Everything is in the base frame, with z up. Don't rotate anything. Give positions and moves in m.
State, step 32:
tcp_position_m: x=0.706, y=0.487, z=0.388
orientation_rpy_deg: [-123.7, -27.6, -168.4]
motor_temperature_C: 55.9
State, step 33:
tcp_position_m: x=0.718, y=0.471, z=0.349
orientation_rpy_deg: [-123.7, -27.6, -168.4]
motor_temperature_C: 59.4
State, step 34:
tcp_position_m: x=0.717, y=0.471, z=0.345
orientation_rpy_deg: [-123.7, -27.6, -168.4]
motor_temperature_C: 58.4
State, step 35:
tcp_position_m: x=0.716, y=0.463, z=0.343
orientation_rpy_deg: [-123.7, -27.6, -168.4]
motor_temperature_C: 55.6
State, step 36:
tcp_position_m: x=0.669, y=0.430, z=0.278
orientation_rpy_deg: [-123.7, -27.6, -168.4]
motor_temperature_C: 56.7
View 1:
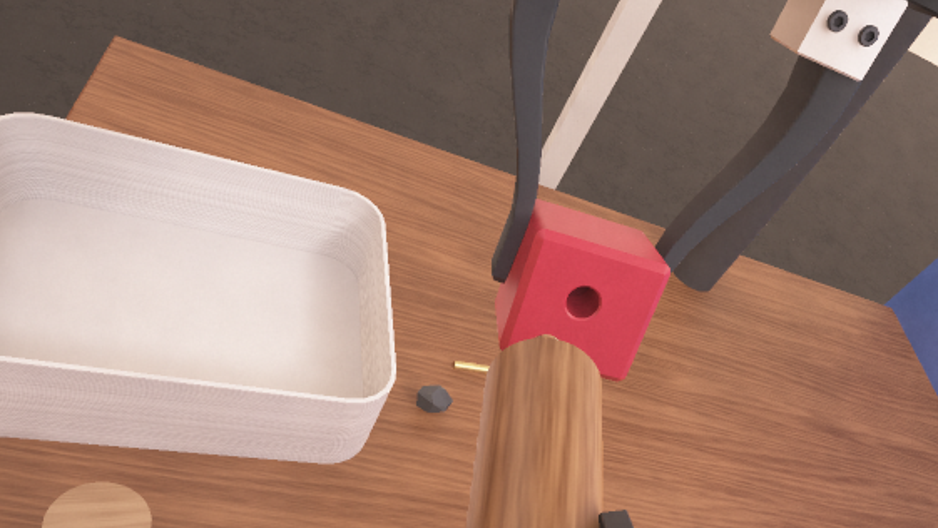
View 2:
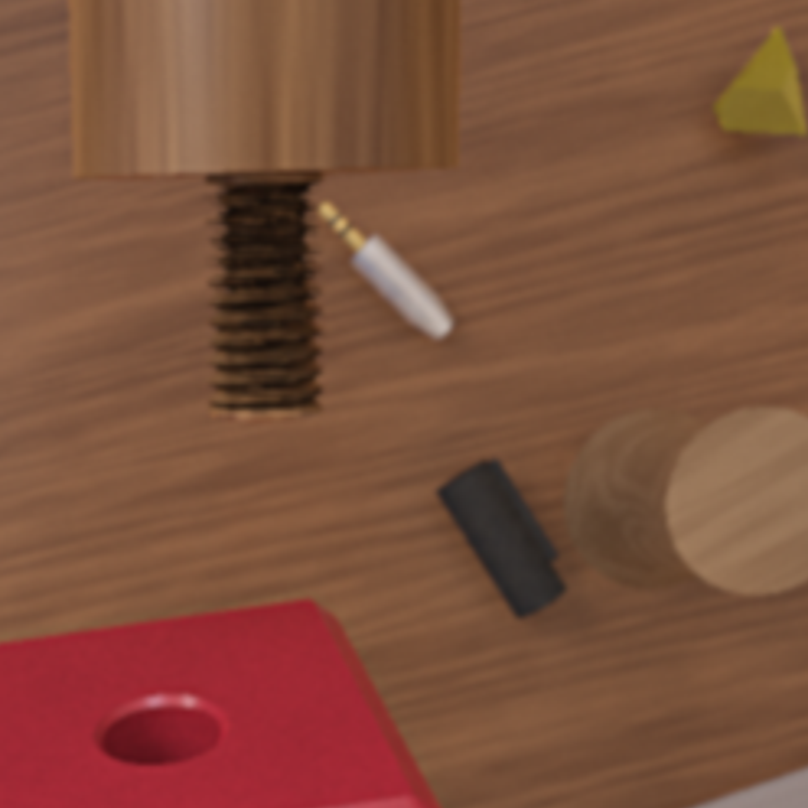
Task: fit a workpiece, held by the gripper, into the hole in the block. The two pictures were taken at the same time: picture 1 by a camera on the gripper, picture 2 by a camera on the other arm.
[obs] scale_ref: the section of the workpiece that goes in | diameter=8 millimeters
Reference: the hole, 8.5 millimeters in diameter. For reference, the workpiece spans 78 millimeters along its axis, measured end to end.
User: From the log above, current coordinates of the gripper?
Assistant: x=0.669, y=0.430, z=0.278
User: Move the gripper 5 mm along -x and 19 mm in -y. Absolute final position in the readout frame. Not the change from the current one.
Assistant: x=0.664, y=0.411, z=0.278
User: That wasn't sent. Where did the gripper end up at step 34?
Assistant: x=0.717, y=0.471, z=0.345
